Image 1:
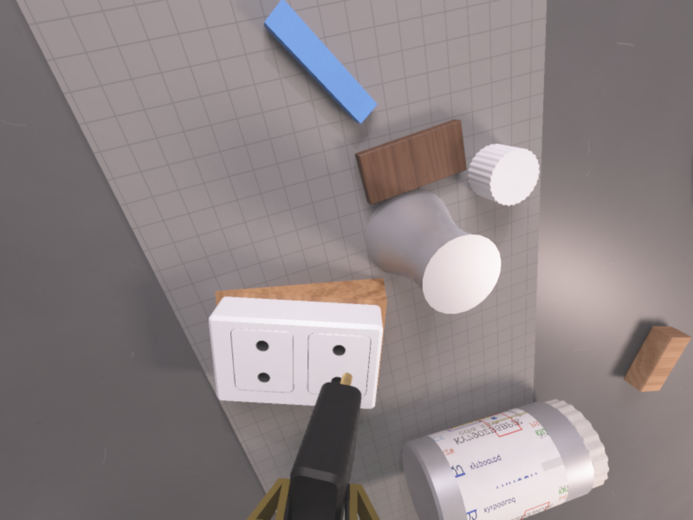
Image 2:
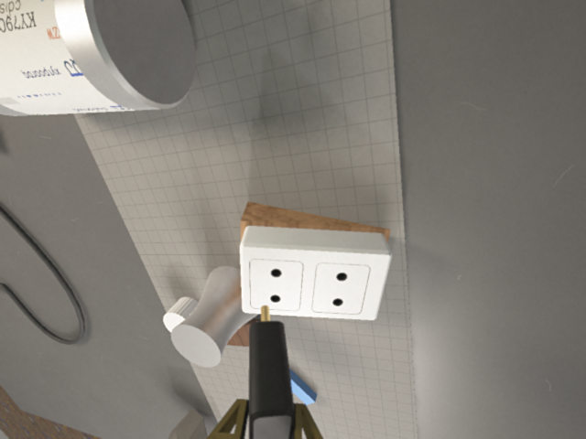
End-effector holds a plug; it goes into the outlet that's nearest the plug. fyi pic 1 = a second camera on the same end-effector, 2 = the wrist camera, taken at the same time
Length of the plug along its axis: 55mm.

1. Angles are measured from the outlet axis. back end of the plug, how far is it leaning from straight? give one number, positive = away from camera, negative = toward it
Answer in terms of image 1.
-3°
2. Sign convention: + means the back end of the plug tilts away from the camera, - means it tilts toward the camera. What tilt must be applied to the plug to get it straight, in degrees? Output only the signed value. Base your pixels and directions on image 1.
+3
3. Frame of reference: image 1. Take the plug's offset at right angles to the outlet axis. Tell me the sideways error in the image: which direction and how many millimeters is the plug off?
Right, 4.1 mm
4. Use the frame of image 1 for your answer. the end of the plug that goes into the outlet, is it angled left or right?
right
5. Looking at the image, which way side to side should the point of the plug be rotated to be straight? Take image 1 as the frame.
Left
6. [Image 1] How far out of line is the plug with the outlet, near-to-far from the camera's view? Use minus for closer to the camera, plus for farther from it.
-3.5 mm
